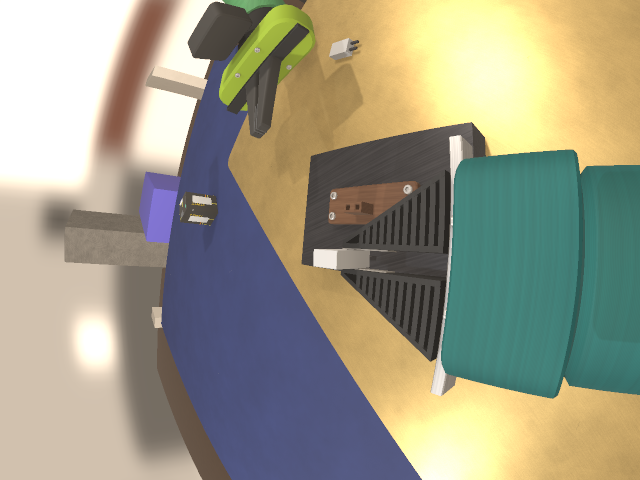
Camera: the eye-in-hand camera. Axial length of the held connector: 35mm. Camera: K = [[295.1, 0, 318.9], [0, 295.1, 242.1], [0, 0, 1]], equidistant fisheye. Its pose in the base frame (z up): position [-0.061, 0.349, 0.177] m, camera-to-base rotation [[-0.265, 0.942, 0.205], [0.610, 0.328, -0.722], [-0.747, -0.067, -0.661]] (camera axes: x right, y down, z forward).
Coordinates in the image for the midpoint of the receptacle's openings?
(352, 207)
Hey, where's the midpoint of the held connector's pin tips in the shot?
(369, 257)
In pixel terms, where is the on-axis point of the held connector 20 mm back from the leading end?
(345, 258)
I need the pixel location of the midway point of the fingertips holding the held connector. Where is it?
(346, 257)
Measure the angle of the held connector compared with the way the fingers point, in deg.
90.1 deg
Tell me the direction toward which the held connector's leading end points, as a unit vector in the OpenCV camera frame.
[0.75, 0.02, 0.66]
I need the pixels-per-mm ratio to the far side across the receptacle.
1.2
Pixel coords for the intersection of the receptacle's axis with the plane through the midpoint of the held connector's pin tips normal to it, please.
(349, 206)
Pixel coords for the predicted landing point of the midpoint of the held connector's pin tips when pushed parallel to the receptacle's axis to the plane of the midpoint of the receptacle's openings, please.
(371, 257)
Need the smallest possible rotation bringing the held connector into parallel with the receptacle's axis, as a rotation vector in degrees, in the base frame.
[1, -3, 0]
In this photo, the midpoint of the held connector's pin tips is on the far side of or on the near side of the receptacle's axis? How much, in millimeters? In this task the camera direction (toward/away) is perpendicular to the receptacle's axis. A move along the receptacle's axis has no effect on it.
near side, 21.1 mm
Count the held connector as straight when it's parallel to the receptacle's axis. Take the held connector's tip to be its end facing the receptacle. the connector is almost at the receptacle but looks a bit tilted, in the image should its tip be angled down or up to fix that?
its tip should be angled down.
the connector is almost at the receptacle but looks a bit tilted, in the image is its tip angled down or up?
its tip is angled up.
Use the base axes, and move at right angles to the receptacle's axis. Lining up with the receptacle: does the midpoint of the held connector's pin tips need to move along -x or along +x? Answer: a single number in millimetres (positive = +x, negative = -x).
-23.7
